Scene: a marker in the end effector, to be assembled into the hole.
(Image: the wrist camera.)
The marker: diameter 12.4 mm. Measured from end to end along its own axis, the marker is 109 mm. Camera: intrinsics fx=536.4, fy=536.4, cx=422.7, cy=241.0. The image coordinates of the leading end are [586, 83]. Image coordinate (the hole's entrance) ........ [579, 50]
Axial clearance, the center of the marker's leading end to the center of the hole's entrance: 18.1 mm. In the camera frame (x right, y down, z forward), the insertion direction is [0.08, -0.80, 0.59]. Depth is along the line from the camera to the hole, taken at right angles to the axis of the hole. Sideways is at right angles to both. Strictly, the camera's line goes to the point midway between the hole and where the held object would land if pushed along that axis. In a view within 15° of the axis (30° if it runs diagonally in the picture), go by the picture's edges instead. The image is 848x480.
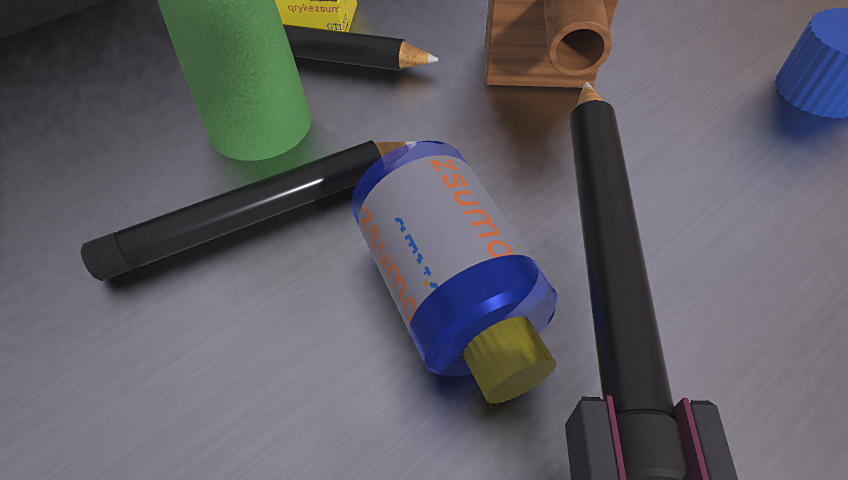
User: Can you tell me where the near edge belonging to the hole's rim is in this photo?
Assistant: [576, 29]
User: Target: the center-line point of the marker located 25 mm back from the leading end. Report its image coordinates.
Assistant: [595, 143]
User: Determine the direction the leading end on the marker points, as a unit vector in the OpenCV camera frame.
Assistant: [0.08, -0.81, 0.59]
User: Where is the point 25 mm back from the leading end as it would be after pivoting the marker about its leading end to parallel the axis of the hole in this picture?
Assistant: [595, 143]
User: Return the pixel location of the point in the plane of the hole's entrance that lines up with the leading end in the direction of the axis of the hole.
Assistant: [580, 47]
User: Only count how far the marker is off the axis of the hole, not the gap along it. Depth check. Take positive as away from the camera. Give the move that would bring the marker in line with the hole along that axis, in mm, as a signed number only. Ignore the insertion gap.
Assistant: +1.0
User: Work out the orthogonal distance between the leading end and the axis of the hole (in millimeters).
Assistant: 1.0
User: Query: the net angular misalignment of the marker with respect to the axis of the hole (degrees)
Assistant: 0
